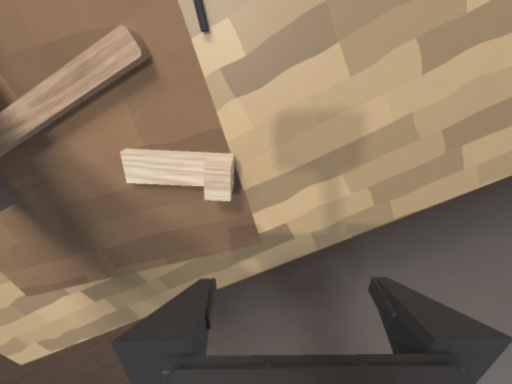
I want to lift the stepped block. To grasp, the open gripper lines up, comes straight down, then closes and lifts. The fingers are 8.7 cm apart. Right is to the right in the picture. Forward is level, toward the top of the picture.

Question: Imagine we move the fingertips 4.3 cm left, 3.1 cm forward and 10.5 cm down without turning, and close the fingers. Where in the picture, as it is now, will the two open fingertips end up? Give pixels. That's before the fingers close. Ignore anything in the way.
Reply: (182, 165) and (278, 165)

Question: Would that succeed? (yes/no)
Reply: yes

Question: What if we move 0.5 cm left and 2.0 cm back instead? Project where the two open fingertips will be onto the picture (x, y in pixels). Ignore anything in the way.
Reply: (209, 307) and (353, 306)

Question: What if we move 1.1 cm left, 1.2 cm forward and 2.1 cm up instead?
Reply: (185, 301) and (371, 300)
